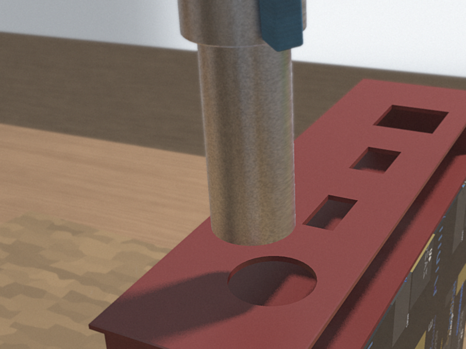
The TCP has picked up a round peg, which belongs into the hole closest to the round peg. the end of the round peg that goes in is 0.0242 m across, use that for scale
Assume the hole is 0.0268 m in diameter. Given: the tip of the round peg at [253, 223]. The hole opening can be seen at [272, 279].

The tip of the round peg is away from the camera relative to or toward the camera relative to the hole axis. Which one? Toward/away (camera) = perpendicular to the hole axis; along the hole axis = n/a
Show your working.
Leading end at [253, 223], hole at [272, 279]
Gap along the axis ≈ 20.4 mm
Pushed straight in, it lands at [256, 283]
Its miss has a component of 2.8 px toward the camera
Scale that way ≈ 1.89 px/mm
Offset = 2.8 / 1.89 = 1.5 mm
So: toward
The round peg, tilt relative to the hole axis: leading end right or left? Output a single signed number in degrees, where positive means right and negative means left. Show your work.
Leading end at [253, 223]
50 mm back along its center line: [244, 55]
If it were straight, that would be at [244, 55]
The difference has a component of 0.0 px left
At about 3.88 px/mm, that's 0.0 / 3.88 = 0.0 mm
Its tail end leans asin(0.0 / 50) = 0° that way
So: 0
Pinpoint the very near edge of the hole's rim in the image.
[273, 306]
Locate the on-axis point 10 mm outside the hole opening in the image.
[270, 251]
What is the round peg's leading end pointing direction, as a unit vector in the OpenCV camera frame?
[0.06, 0.90, 0.44]
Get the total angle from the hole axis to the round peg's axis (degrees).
0 deg
